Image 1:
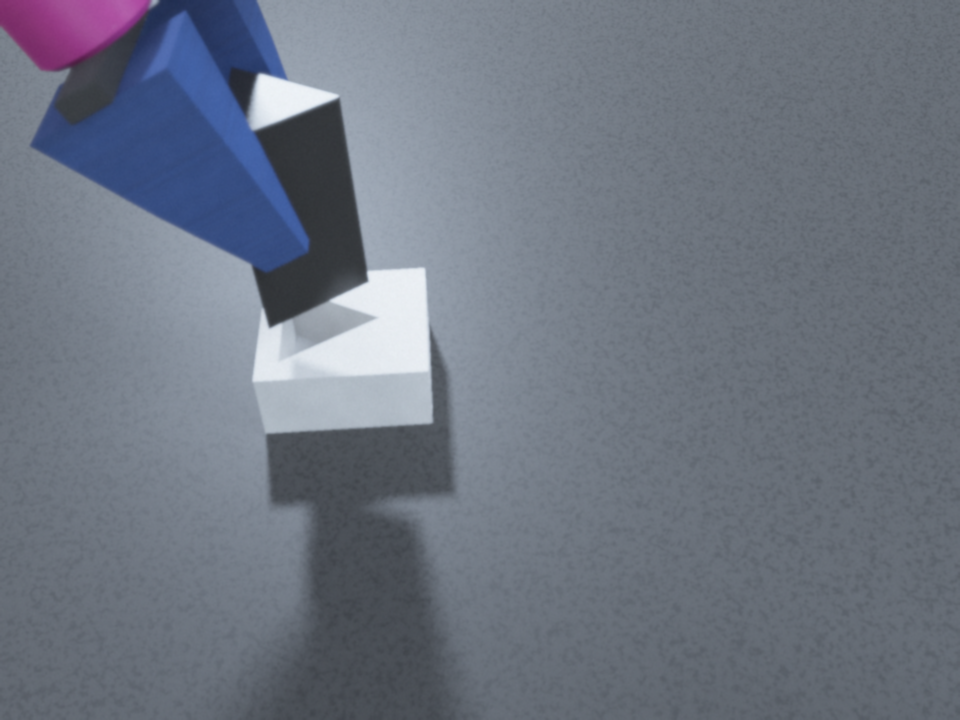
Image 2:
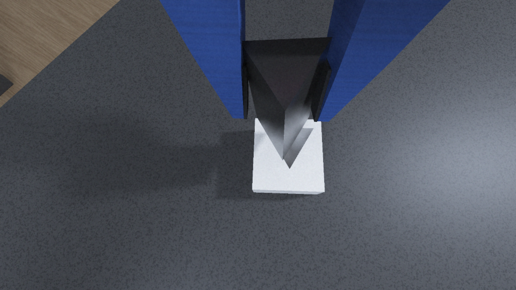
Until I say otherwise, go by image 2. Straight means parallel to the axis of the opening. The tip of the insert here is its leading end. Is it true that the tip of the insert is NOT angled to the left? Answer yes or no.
yes
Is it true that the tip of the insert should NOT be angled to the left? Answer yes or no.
no
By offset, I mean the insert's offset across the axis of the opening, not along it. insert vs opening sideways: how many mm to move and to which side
6 mm, right
